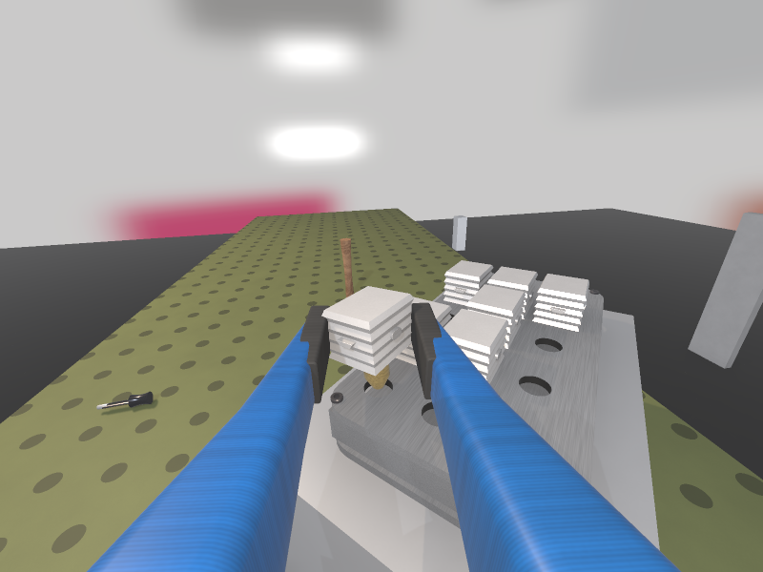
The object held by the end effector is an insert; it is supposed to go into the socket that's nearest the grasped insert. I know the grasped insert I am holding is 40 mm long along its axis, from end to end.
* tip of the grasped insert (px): (378, 385)
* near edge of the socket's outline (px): (378, 397)
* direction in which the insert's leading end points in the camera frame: [0.09, 0.93, 0.36]
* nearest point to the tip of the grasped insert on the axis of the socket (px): (378, 385)
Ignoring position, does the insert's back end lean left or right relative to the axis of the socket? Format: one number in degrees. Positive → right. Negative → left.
-3
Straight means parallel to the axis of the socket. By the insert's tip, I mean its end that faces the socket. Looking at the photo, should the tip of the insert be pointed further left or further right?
It should be pointed further left.
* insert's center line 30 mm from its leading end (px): (371, 323)
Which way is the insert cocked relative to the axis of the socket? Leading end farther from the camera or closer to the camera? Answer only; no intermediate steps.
closer
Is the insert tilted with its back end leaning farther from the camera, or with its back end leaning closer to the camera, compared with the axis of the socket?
farther
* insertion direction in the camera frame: [0.04, 0.92, 0.39]
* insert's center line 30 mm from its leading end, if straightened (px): (375, 324)
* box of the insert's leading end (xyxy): [372, 381, 384, 389]
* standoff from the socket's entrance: 0.7 mm
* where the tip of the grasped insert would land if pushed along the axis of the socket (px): (378, 386)
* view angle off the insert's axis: 51 degrees
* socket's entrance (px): (378, 387)
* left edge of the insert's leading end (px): (372, 386)
